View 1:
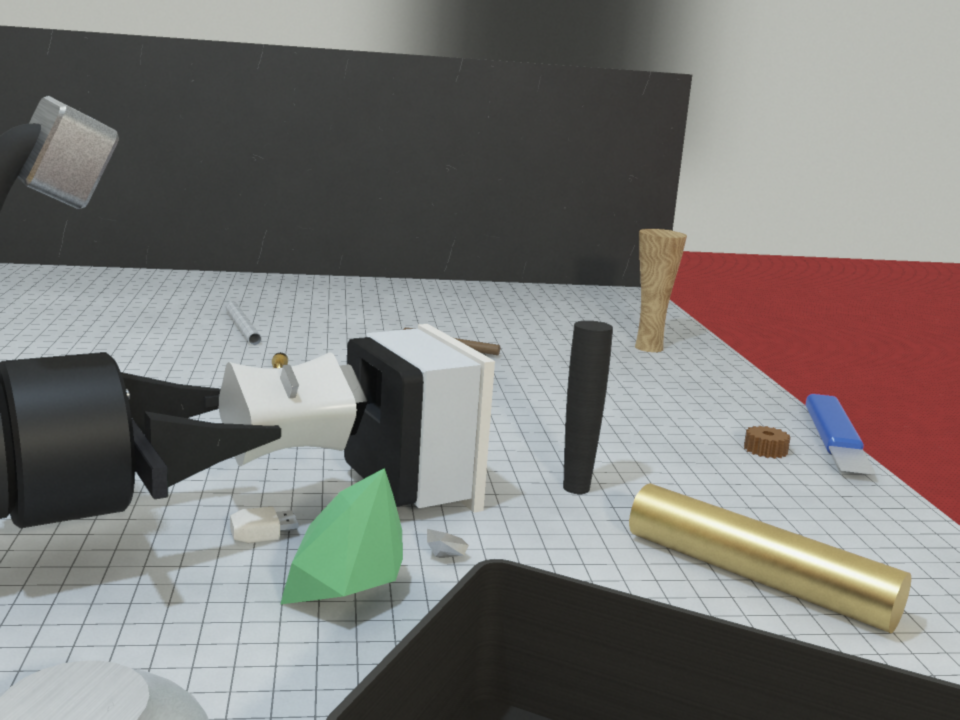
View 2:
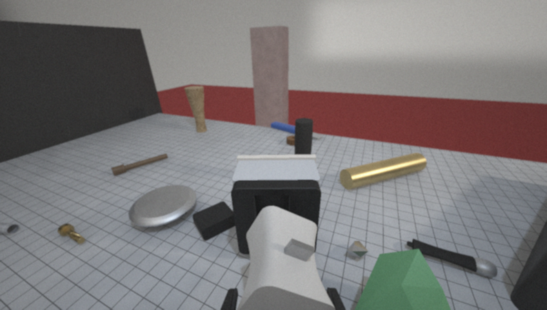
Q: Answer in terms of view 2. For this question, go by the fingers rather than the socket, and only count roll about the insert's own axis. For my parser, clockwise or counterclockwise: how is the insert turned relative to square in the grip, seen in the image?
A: clockwise
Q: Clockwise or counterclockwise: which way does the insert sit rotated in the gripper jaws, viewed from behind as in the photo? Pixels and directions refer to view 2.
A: Clockwise
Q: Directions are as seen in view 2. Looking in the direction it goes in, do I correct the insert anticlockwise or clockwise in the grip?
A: anticlockwise
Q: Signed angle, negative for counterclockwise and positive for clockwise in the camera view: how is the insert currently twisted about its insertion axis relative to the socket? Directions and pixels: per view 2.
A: 28.8°
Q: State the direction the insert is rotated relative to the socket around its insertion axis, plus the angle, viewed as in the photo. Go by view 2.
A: clockwise, 28.8°
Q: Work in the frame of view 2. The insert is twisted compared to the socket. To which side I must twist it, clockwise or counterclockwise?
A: Counterclockwise
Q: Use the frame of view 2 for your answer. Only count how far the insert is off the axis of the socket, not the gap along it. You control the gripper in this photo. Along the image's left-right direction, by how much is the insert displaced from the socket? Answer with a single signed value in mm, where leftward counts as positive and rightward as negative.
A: -7 mm
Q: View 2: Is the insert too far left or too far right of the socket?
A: right
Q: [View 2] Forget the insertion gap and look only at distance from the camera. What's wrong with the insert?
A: Too far from the camera.
